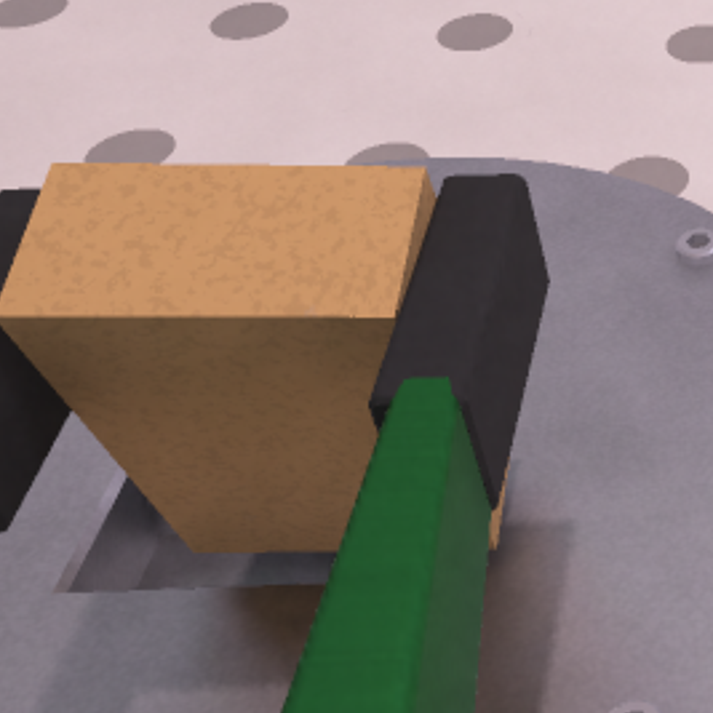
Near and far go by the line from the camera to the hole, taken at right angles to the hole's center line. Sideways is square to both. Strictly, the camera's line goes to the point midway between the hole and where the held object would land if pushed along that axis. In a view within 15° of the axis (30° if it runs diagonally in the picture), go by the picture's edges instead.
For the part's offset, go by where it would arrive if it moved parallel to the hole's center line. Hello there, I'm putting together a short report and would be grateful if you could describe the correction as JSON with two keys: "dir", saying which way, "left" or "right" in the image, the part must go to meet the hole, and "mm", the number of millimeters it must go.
{"dir": "left", "mm": 12}
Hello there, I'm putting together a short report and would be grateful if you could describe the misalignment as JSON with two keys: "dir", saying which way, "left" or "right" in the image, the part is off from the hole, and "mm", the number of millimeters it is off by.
{"dir": "right", "mm": 12}
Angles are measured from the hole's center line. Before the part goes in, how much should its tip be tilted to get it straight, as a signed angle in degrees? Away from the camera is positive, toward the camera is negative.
-17°
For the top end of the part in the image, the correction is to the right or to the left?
right
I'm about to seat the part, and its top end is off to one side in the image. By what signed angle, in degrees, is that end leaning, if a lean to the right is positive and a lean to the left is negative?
-6°
